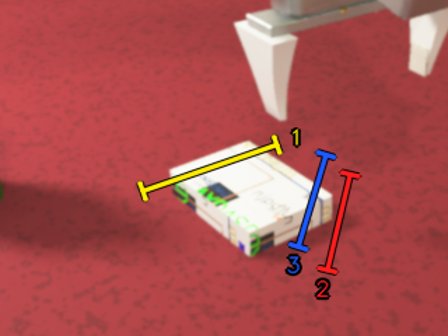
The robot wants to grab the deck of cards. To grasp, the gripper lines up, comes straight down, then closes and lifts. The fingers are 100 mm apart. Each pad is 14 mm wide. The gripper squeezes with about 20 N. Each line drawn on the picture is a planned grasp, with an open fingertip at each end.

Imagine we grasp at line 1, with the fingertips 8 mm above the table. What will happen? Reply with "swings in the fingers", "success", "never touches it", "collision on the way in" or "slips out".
success
